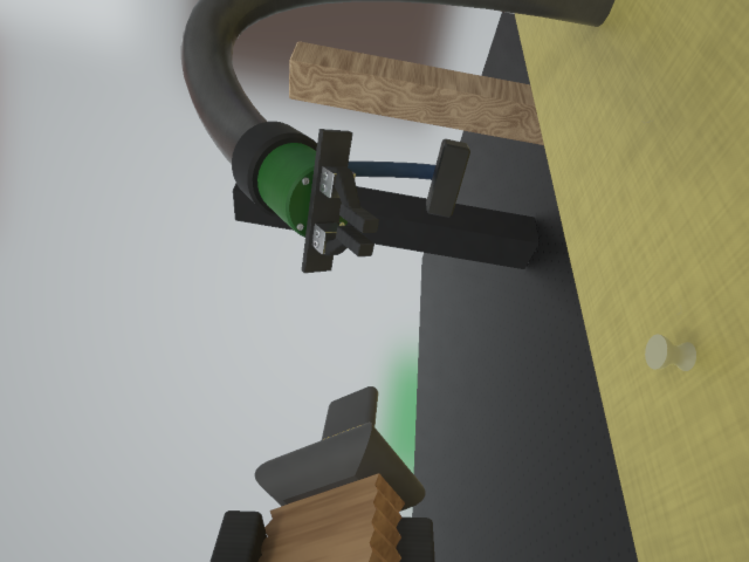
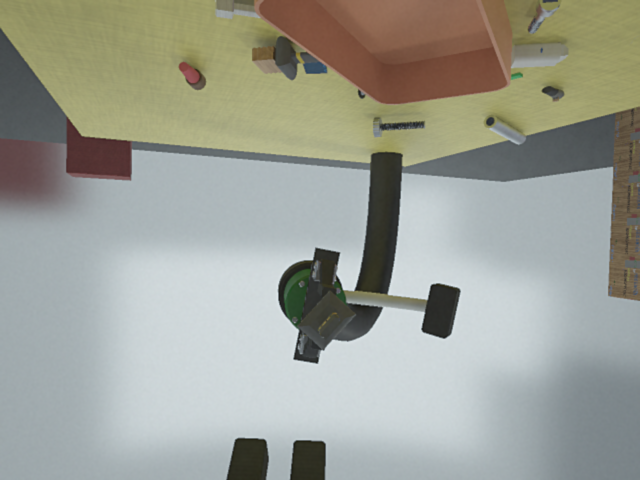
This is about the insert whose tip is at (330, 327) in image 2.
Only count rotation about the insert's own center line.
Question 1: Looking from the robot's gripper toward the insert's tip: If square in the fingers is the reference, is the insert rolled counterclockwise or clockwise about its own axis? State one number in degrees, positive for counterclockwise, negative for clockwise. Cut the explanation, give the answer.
32

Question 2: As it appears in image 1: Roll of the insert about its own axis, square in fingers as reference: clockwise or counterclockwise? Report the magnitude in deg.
counterclockwise, 32 degrees

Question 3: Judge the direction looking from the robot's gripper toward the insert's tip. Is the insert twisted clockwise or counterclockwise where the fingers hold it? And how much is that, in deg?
counterclockwise, 32 degrees

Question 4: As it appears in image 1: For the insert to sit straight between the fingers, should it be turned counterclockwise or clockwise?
clockwise
